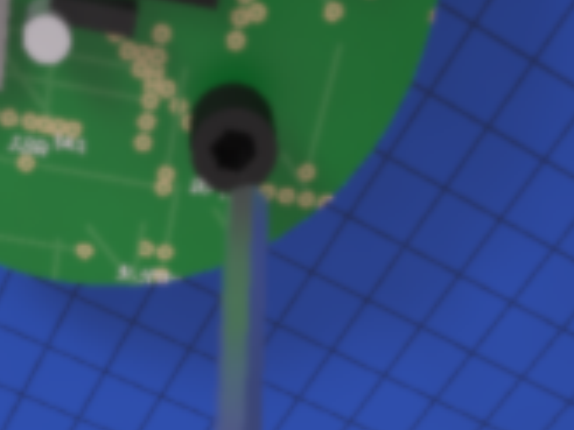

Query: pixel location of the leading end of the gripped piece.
(247, 201)
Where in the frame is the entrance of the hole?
(234, 152)
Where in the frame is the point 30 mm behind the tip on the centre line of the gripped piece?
(238, 411)
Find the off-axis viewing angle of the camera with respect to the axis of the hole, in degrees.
26°
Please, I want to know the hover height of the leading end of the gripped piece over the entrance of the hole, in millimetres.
16.3 mm
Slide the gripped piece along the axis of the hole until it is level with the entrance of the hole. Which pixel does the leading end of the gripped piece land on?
(239, 126)
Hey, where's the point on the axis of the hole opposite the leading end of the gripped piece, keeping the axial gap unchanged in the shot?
(240, 228)
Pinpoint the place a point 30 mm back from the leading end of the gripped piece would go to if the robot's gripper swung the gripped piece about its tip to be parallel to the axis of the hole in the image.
(263, 374)
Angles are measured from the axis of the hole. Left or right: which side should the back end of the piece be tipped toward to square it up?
Right
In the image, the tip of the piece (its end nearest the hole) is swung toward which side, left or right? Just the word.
right
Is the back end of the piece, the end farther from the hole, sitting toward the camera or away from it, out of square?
Away from it
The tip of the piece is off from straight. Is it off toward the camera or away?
toward
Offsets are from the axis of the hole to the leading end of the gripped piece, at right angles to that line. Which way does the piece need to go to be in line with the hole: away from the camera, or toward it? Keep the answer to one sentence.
It needs to go away from the camera.
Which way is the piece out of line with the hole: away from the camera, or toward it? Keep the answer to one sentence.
It is out of line toward the camera.
